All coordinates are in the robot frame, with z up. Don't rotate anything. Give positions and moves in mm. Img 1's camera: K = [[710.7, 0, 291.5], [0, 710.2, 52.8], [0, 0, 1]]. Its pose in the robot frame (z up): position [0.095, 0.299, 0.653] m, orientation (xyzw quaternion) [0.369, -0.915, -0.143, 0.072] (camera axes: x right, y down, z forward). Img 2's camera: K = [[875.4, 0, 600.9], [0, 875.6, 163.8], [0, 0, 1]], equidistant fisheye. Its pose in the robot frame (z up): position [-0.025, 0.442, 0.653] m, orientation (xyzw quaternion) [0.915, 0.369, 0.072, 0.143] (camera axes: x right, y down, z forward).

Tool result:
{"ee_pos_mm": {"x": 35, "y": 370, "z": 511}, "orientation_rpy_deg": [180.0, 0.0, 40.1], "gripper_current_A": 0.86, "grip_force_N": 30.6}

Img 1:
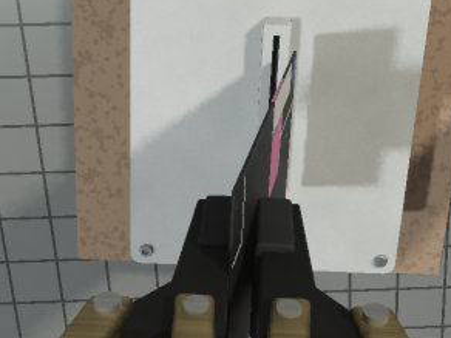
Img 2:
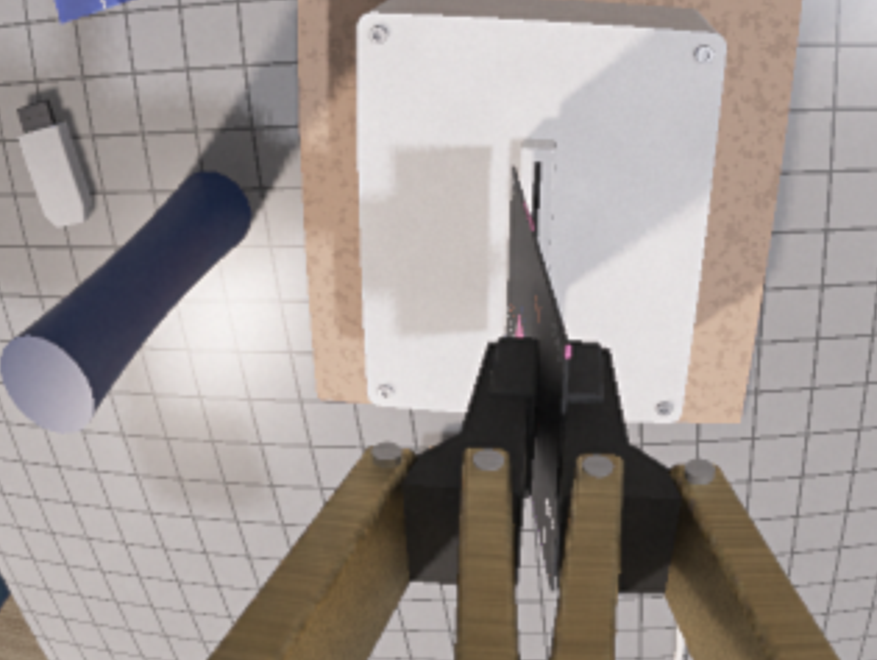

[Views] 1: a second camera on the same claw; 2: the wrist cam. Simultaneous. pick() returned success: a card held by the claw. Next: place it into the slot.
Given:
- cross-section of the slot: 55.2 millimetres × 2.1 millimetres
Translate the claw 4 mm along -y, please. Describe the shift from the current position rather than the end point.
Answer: {"x": 0, "y": -4, "z": 0}
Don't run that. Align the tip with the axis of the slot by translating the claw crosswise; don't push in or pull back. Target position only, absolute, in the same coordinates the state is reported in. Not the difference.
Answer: {"x": 40, "y": 372, "z": 511}
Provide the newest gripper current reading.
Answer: 0.86 A
